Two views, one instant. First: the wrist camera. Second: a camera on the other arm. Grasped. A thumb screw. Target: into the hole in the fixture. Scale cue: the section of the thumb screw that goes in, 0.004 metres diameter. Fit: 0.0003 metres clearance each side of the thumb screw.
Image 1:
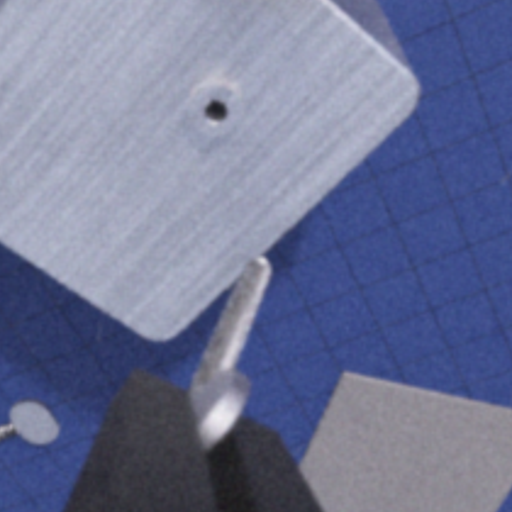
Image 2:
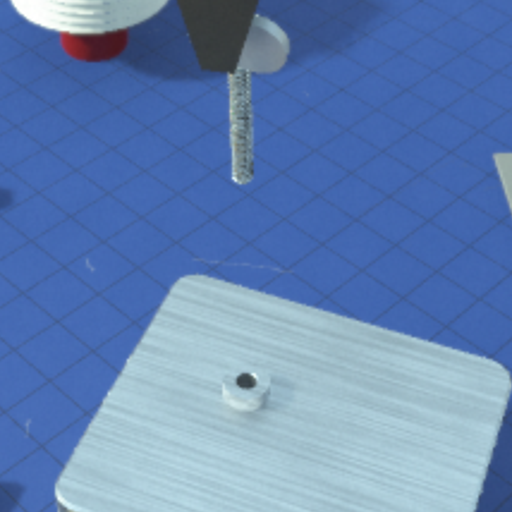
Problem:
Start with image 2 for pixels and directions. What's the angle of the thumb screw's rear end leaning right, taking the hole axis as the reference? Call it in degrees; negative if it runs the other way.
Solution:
-2

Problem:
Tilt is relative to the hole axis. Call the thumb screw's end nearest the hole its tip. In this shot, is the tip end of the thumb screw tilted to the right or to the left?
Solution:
It's tilted to the right.

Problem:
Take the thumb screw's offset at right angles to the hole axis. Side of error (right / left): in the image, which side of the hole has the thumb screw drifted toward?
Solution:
Left

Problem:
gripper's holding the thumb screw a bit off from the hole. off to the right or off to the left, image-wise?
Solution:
to the left

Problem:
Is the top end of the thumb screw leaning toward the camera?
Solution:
Yes

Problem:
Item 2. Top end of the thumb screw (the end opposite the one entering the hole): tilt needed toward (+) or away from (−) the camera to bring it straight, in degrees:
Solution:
-16°

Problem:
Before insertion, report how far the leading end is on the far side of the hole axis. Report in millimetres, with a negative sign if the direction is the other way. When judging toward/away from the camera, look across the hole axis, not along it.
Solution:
+4

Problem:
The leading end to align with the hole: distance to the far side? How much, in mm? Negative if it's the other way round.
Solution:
-4
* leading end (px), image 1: (258, 269)
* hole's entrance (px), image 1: (216, 111)
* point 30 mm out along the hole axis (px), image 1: (219, 187)
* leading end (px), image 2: (242, 176)
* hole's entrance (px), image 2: (246, 380)
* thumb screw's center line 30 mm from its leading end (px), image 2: (239, 78)
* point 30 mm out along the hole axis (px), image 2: (251, 286)
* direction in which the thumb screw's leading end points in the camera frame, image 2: [0.06, 0.48, 0.88]
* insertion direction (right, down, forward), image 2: [0.01, 0.70, 0.72]
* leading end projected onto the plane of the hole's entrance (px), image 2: (235, 365)
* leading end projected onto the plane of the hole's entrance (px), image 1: (241, 107)

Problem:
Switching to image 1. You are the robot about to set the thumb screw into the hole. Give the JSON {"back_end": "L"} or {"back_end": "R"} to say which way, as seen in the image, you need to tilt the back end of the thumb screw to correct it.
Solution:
{"back_end": "R"}

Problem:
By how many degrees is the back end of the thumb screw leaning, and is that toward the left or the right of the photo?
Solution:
13°, toward the left.

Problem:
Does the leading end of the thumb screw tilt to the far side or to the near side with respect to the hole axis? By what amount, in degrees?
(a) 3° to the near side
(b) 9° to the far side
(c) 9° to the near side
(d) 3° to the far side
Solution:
b

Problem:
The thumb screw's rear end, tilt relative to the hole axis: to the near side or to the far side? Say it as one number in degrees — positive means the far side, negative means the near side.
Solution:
-9
